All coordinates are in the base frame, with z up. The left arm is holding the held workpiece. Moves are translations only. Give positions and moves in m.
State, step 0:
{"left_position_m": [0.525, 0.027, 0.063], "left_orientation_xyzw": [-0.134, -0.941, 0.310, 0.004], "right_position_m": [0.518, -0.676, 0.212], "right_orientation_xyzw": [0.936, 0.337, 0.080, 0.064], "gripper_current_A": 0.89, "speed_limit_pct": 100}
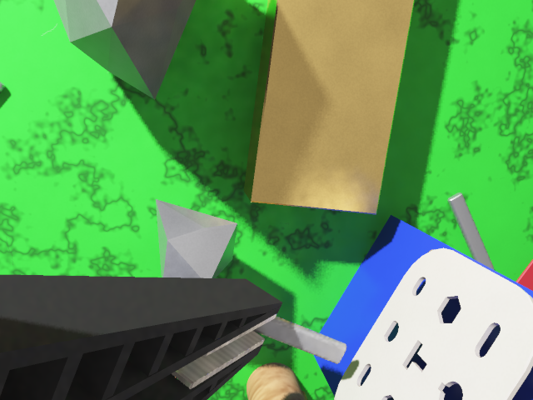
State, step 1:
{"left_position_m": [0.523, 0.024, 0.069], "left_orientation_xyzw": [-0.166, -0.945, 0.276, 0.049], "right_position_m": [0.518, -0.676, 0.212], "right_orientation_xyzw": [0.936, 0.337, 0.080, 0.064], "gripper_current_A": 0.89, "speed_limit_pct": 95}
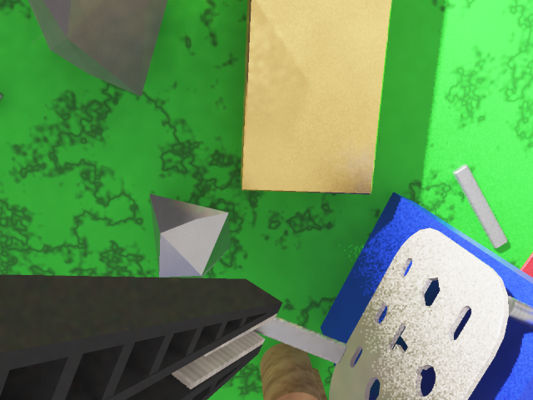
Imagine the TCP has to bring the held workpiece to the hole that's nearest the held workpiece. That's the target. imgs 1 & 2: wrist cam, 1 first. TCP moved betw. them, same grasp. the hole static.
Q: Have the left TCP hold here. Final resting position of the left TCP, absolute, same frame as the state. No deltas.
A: [0.523, 0.024, 0.069]
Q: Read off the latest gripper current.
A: 0.89 A
